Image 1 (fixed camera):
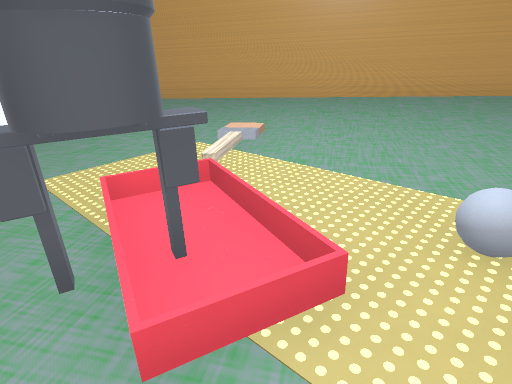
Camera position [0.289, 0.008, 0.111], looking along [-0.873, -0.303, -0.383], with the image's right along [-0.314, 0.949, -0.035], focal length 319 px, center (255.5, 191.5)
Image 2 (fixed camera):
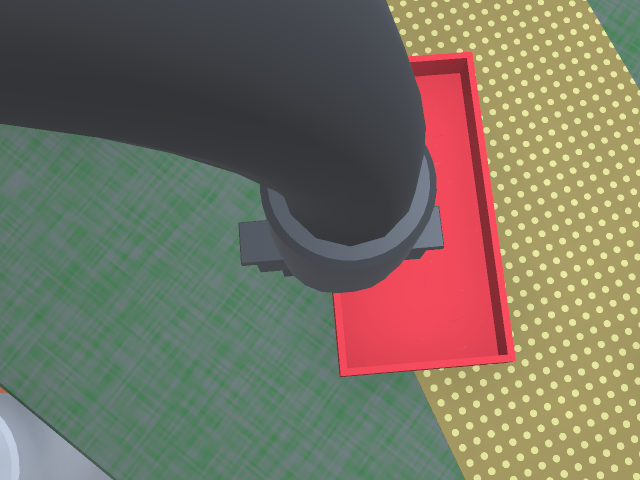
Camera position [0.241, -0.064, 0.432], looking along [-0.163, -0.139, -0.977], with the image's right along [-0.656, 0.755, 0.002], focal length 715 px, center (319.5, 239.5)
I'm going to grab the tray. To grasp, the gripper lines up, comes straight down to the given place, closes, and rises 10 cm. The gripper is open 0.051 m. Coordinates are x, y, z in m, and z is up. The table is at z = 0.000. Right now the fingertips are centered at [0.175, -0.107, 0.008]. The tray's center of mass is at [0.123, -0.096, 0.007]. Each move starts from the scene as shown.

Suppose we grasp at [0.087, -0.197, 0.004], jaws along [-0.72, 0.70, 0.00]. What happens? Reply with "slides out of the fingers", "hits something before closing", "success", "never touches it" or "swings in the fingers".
hits something before closing

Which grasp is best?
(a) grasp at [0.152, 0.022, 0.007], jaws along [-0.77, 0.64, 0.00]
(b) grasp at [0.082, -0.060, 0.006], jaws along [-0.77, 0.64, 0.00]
(b)

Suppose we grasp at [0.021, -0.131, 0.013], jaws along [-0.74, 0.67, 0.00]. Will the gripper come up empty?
Yes.

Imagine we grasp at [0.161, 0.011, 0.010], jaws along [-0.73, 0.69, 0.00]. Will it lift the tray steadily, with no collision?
No
